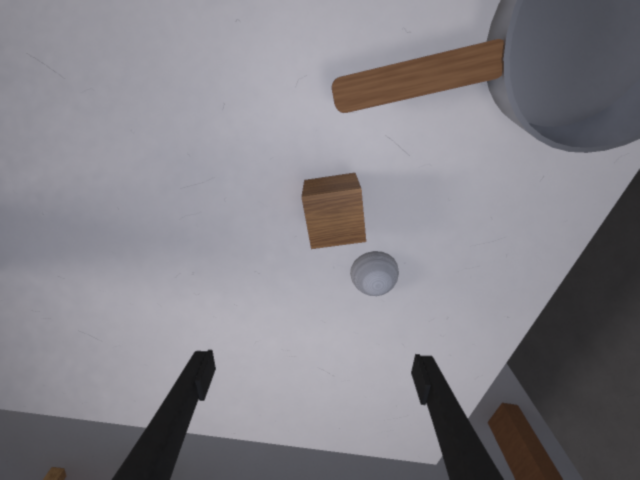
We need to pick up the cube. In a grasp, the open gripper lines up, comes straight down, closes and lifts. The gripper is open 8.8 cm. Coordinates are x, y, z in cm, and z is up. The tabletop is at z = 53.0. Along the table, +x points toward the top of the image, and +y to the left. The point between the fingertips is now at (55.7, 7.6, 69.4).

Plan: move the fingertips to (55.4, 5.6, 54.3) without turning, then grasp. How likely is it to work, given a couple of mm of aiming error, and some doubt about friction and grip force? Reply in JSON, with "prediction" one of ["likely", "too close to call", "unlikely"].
{"prediction": "too close to call"}
